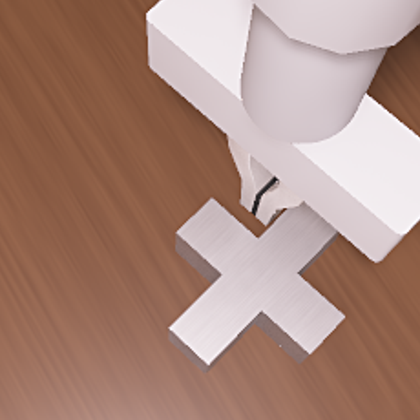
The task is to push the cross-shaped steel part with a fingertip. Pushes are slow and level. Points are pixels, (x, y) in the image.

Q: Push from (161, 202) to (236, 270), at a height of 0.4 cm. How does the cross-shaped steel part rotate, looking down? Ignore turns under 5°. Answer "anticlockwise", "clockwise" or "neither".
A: neither
